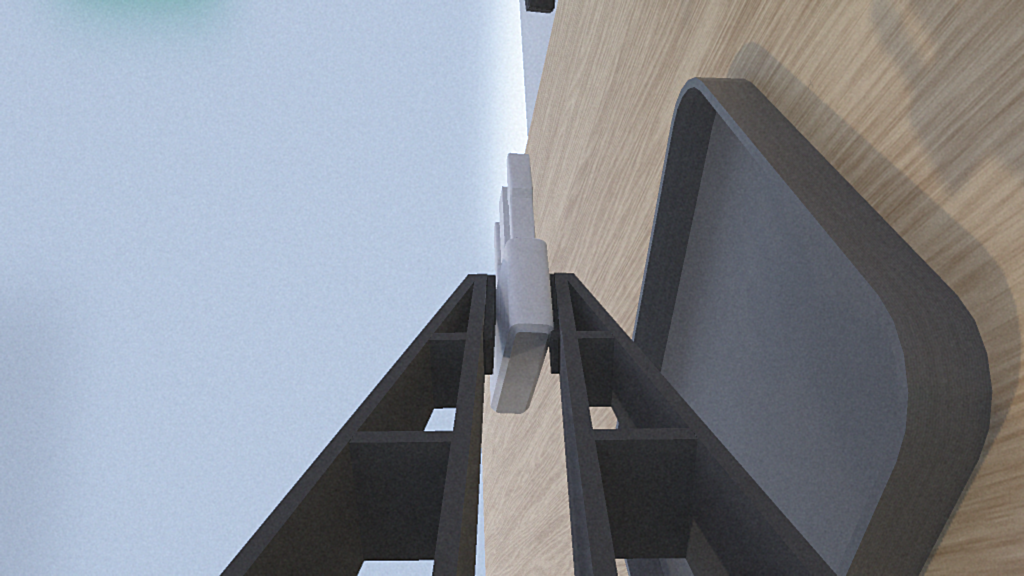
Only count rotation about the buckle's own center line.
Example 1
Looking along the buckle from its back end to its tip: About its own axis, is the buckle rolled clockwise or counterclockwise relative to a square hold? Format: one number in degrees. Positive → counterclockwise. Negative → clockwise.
-9

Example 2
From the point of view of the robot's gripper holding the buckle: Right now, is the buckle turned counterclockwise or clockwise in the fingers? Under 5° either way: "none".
clockwise

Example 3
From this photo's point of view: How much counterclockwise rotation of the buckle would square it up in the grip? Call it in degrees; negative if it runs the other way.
+9

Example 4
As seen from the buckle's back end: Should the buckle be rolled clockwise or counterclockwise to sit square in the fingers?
counterclockwise
